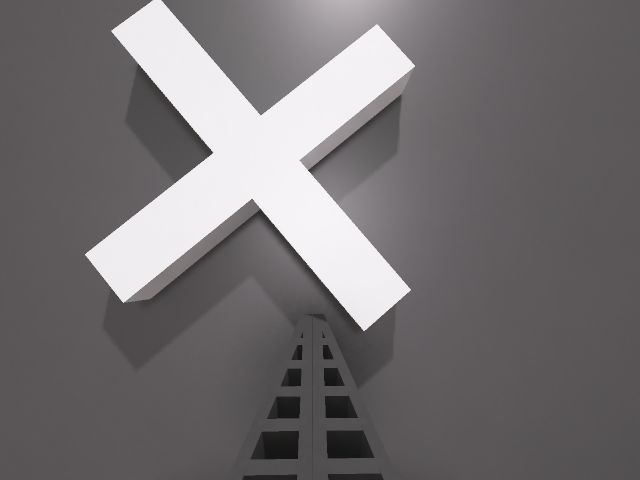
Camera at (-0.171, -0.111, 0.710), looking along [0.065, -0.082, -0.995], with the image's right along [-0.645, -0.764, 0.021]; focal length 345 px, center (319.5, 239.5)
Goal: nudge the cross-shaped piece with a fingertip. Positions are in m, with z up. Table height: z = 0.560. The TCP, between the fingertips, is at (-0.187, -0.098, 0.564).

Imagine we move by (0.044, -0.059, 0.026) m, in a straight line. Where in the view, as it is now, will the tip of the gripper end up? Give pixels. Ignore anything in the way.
(360, 131)

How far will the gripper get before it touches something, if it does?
About 0.010 m
